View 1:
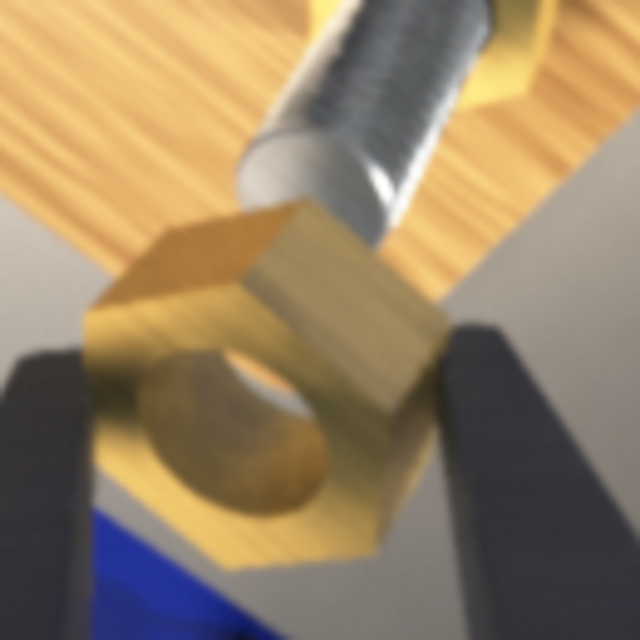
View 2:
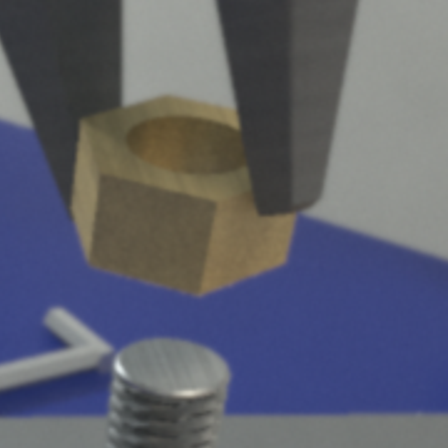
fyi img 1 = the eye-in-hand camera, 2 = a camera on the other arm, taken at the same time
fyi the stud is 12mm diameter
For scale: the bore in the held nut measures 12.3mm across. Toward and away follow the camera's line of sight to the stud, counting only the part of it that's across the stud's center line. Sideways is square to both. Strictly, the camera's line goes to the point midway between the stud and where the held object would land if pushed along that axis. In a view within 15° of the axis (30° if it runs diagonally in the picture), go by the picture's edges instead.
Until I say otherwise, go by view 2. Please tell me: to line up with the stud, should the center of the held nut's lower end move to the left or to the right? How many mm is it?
right, 2 mm
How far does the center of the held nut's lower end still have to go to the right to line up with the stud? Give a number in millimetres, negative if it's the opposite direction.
2
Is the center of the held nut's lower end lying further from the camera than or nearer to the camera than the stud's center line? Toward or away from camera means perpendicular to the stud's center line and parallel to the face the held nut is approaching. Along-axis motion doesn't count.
further
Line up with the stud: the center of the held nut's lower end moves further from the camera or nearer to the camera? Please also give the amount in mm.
nearer, 4 mm
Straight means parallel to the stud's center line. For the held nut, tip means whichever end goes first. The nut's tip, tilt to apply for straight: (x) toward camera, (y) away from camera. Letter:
x
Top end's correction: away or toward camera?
away
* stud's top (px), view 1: (312, 202)
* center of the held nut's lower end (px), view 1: (301, 340)
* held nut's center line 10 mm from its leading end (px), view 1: (232, 434)
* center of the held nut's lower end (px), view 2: (174, 237)
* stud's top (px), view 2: (172, 364)
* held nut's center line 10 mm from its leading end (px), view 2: (190, 146)
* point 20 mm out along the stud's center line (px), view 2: (198, 180)
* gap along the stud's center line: 12 mm
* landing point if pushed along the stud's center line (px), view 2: (159, 346)
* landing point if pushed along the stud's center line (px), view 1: (359, 230)
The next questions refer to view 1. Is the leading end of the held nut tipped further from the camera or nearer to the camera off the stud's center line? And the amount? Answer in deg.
further, 1°
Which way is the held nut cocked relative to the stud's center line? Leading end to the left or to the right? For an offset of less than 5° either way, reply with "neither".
right
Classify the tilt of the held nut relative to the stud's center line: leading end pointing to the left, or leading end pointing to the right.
right
